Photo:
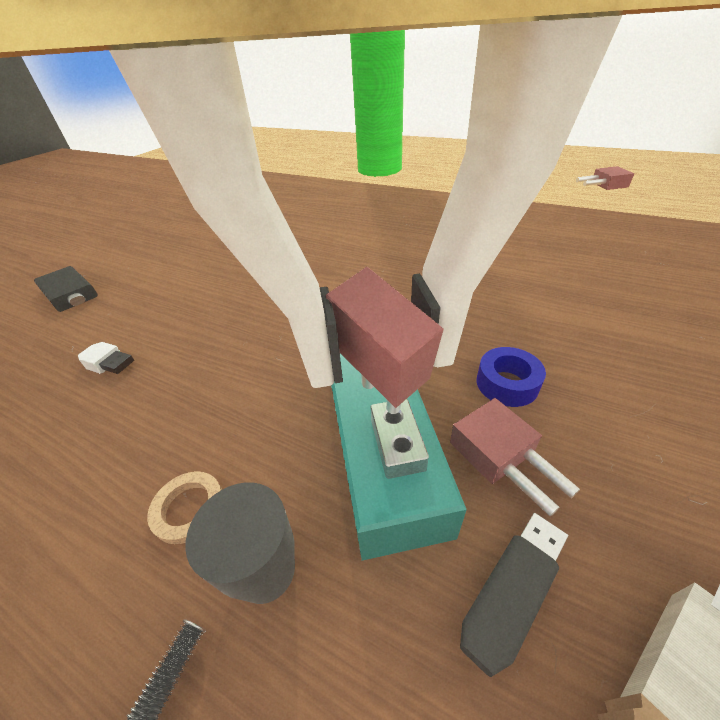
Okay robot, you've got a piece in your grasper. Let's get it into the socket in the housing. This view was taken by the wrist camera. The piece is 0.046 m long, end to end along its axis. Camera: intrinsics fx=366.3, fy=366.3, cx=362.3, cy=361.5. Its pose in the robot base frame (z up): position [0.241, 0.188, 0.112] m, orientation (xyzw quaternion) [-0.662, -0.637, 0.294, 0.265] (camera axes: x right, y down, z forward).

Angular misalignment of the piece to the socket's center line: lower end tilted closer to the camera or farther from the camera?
Farther

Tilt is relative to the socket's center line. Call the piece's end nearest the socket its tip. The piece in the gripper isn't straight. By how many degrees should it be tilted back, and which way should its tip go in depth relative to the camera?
17°, tip toward the camera

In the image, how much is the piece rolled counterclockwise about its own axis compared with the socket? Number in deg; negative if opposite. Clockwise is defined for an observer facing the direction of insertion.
+30

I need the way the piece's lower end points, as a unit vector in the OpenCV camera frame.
[0.03, 0.49, 0.87]

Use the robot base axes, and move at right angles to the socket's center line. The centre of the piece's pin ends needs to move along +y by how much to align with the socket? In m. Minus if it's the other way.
+0.0054

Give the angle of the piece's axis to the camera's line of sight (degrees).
24 degrees

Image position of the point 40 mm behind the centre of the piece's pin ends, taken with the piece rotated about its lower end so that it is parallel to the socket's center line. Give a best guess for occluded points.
(377, 292)

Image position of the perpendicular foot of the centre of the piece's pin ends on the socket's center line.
(398, 404)

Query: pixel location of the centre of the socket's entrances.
(397, 429)

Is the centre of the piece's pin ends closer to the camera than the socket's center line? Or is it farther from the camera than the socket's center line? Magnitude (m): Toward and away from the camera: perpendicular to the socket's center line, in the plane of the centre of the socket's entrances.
Farther, 0.0042 m

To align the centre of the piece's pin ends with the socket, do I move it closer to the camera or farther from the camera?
Closer

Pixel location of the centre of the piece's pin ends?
(380, 394)

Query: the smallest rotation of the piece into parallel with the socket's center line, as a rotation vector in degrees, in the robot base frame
[1, -17, 0]

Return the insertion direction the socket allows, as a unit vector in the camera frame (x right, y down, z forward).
[0.05, 0.73, 0.69]

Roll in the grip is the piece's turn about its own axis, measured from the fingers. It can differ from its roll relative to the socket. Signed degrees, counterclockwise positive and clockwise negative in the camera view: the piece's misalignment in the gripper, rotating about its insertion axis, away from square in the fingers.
31°

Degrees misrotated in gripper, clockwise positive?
-31°

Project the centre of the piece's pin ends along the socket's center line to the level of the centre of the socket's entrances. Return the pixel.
(381, 419)

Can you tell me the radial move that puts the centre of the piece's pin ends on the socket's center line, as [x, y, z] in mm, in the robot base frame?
[4.6, 5.4, 0.0]

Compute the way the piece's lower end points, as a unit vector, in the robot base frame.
[-0.30, -0.01, -0.95]
